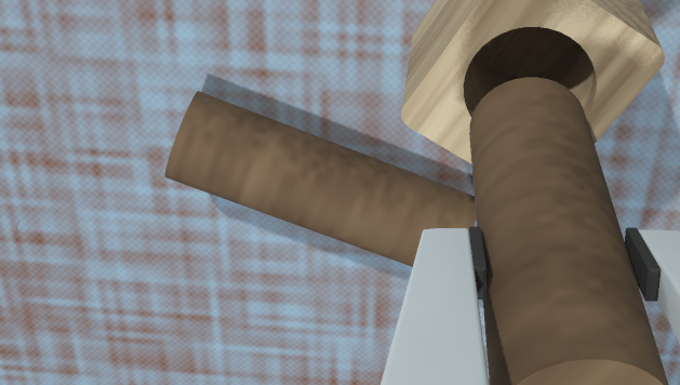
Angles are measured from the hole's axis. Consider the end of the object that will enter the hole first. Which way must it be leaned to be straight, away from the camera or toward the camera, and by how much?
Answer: Away from the camera, 2°
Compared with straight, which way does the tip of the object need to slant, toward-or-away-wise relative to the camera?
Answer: Away from the camera
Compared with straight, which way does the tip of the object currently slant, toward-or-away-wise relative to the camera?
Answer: Toward the camera
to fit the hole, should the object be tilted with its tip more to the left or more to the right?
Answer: right
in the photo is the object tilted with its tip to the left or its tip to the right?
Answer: left
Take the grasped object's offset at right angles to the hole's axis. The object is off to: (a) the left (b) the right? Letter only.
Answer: a
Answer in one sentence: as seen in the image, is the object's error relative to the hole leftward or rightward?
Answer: Its error is leftward.
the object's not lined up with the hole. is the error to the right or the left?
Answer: to the left
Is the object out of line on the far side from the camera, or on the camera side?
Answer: On the far side from the camera, 6 mm.
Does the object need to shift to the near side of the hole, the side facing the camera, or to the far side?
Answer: near
